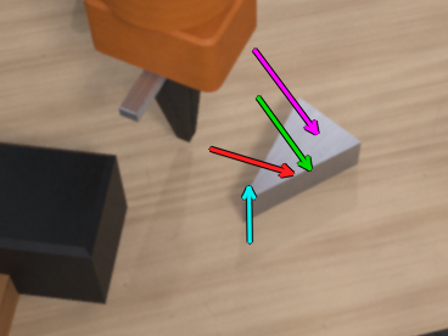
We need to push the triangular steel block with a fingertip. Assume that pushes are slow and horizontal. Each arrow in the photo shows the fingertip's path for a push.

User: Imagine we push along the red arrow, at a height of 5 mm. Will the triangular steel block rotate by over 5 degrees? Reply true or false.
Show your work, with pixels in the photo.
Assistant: The push goes from (211, 149) to (291, 173).
In the photo, it goes mostly right.
The center of mass is at (301, 157). Projected to the push's height, it's at (300, 162).
The push's line passes below the center of mass.
Pushing right, below the center of mass, turns it counterclockwise.
Answer: true
